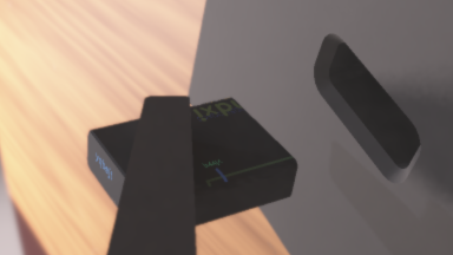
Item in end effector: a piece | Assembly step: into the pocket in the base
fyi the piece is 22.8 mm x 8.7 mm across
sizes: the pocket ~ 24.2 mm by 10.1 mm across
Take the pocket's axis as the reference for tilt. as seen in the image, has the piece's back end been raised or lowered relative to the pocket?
it's been raised.

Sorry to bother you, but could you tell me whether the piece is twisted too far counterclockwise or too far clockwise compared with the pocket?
Counterclockwise

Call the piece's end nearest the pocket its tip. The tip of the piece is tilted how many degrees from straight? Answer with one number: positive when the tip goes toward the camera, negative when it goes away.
-4°

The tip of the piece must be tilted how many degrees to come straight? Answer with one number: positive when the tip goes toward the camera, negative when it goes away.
+4°

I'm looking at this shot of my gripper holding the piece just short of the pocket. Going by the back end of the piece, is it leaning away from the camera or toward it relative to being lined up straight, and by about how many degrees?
Toward the camera, 4°

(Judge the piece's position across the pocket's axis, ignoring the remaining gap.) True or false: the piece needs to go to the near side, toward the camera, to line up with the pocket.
True
